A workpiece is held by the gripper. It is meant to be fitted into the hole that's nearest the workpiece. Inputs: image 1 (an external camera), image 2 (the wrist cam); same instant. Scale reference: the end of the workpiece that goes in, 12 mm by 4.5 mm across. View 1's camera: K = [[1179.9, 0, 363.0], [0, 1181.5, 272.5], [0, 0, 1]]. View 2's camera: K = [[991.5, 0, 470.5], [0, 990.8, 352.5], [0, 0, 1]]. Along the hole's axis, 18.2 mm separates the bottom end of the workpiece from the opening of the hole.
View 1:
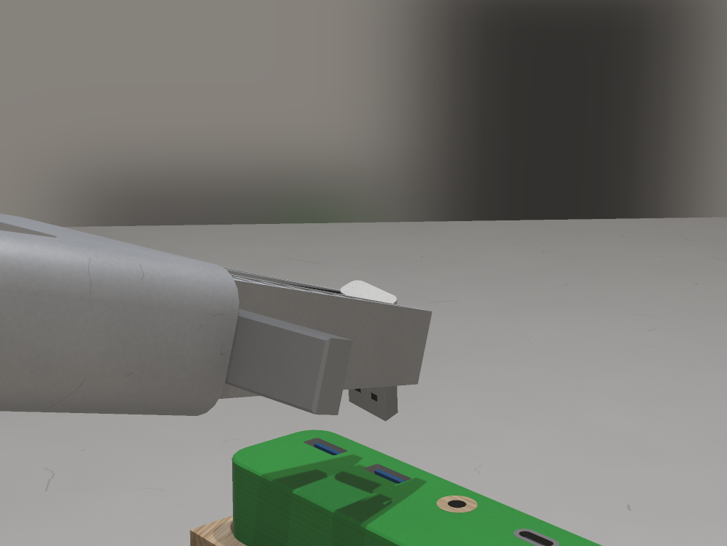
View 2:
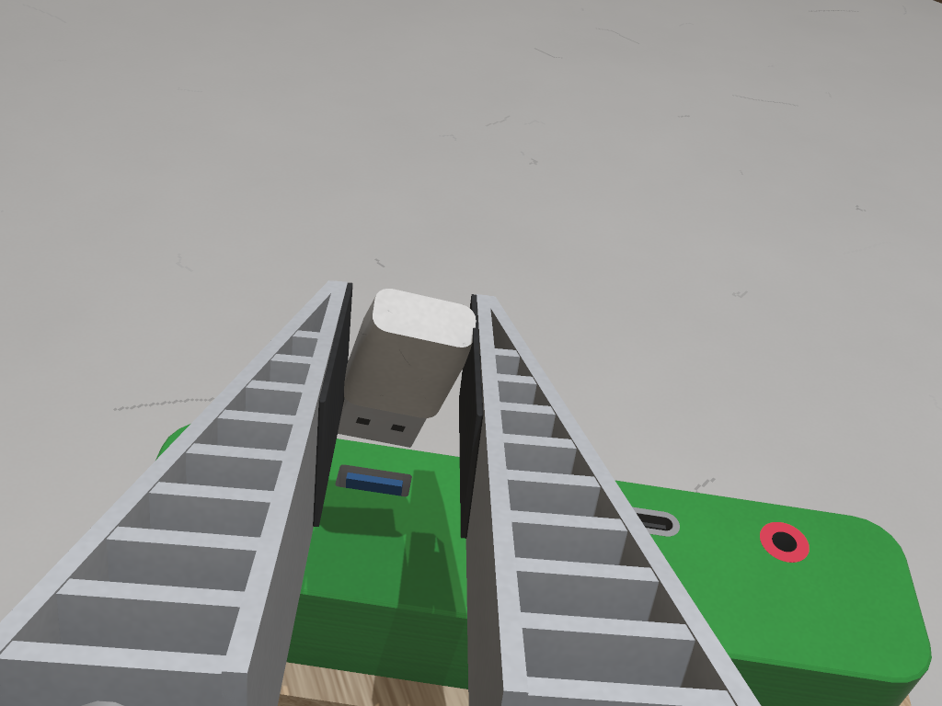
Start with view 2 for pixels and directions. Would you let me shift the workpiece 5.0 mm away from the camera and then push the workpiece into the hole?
No. Tilt the workpiece's tail end 10 degrees left and 16 degrees away from the camera, pivoting on its leading end. Turn it 5 degrees clockwise, as seen from its tail end. Then make that move, and slide it straight in.
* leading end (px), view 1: (373, 407)
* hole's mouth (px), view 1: (387, 473)
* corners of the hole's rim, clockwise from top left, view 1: (362, 468), (377, 463), (412, 478), (397, 484)
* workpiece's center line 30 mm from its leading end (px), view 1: (368, 301)
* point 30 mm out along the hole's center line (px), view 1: (388, 355)
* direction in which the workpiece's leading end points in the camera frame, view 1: [0.04, 0.85, 0.52]
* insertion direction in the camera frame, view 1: [-0.01, 0.97, 0.23]
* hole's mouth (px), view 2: (373, 480)
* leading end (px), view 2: (374, 428)
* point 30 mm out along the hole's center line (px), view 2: (382, 350)
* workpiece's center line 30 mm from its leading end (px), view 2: (421, 325)
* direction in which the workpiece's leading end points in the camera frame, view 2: [-0.28, 0.50, 0.82]
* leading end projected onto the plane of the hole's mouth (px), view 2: (369, 503)
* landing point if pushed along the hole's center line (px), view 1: (372, 479)
